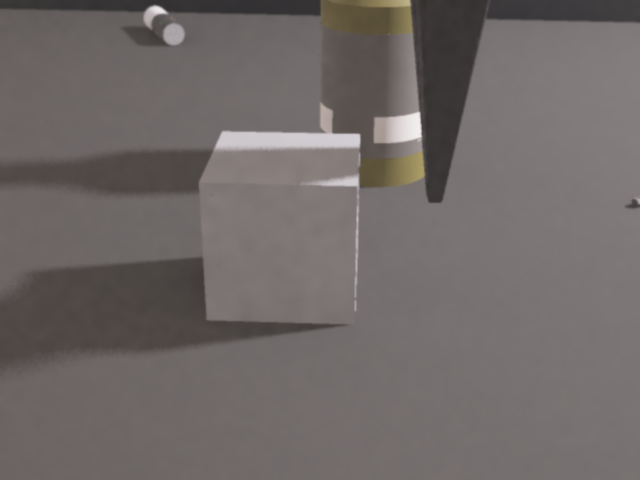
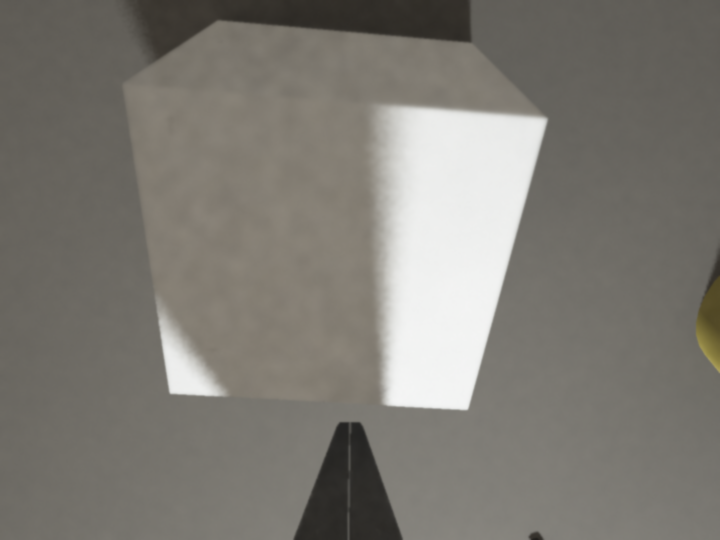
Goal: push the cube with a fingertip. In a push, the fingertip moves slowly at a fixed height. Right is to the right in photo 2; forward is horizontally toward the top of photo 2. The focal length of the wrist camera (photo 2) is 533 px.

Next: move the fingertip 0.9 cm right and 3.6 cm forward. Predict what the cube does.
It slides, and turns counterclockwise by about 10° (seen from above).

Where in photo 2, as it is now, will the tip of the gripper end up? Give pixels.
(391, 306)

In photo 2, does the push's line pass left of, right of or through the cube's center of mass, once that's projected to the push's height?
Right of it
